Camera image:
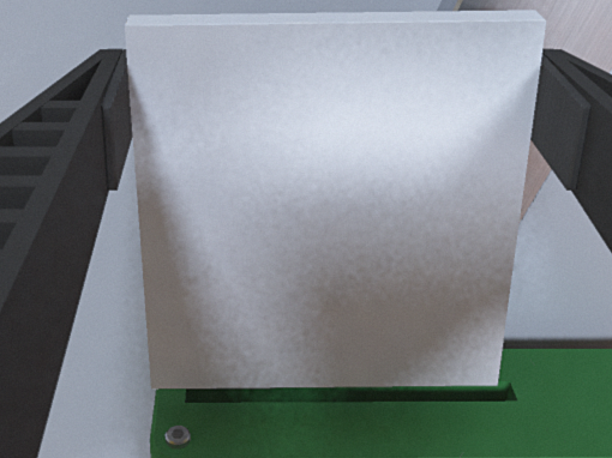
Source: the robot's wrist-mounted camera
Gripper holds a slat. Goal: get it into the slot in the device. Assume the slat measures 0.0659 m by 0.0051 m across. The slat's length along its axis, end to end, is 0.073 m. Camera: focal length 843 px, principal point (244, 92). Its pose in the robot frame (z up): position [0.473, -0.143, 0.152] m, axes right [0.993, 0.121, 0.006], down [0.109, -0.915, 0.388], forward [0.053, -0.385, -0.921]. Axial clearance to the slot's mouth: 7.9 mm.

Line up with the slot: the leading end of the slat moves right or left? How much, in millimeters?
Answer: right, 5.4 mm

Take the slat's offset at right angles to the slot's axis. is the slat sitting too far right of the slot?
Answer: no

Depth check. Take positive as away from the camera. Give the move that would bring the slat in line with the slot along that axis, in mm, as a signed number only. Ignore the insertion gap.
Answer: +5.7

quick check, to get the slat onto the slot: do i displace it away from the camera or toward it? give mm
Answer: away from the camera, 5.7 mm

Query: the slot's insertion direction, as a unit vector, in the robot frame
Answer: [0.12, -0.99, 0.00]

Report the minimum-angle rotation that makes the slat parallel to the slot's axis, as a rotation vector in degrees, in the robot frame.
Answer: [0, 0, -1]

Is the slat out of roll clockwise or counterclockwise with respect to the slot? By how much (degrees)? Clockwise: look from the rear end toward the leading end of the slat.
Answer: 0 degrees

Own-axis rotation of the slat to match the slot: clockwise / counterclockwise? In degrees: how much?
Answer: 0 degrees

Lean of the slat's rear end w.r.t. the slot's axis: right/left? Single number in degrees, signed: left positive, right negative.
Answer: 1

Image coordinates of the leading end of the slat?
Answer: (322, 378)

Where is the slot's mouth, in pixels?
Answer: (350, 391)

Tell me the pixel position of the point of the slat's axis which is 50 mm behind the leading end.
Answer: (329, 147)

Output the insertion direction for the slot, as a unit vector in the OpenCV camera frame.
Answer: [0.00, 0.92, 0.39]

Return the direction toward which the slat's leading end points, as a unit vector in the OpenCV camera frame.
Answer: [0.01, 0.92, 0.39]

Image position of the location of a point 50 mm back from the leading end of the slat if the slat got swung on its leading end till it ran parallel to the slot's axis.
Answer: (333, 146)

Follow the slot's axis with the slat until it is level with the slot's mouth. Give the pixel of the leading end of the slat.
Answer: (321, 409)

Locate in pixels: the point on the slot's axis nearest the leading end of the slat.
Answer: (351, 361)
